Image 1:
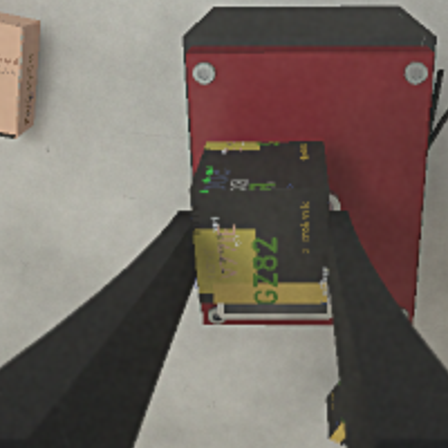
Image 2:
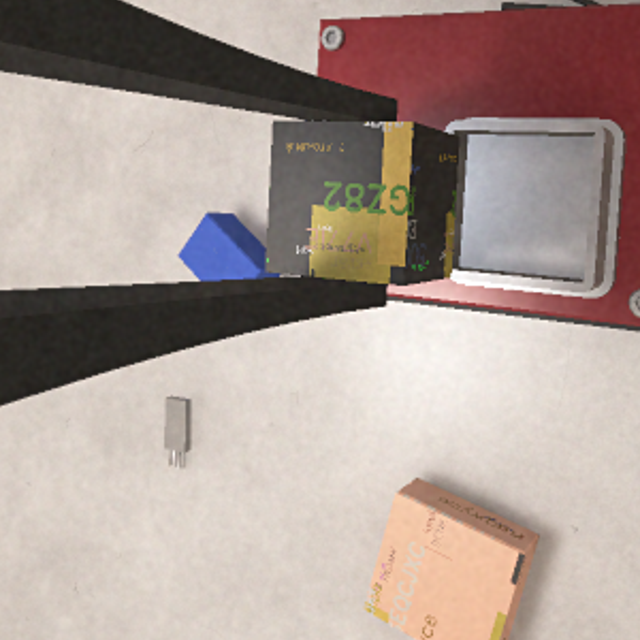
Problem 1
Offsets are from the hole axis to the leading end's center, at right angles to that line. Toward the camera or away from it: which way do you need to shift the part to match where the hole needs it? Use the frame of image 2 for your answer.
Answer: Toward

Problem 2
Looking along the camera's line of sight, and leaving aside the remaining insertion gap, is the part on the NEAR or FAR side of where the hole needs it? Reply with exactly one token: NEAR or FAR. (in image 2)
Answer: FAR

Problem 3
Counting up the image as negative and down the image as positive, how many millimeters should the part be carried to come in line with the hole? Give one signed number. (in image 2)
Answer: -2 mm

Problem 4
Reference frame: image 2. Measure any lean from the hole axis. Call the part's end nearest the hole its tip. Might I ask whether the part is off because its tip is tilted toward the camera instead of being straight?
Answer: No
